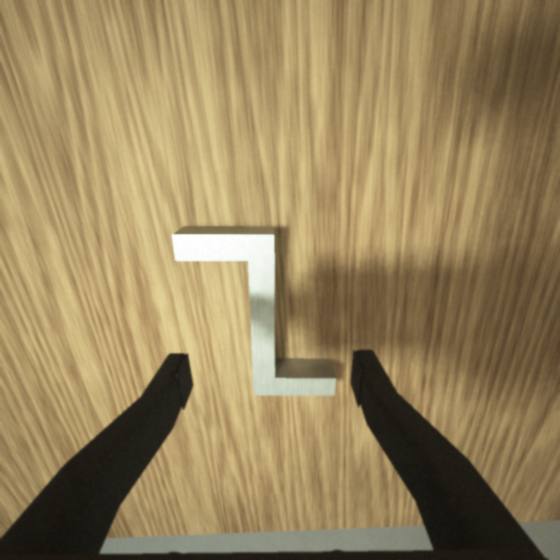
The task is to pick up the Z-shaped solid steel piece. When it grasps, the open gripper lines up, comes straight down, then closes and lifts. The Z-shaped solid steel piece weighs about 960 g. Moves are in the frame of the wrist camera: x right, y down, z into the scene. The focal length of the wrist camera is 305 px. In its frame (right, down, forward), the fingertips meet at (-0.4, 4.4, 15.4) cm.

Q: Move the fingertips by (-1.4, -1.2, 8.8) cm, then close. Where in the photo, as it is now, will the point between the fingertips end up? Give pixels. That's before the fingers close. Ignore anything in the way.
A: (256, 321)

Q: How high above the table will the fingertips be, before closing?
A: 2.2 cm

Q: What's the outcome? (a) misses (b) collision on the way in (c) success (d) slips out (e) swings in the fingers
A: c

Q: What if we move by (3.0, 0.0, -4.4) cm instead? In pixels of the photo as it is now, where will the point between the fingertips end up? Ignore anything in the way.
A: (349, 403)

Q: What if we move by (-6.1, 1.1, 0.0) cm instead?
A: (150, 390)
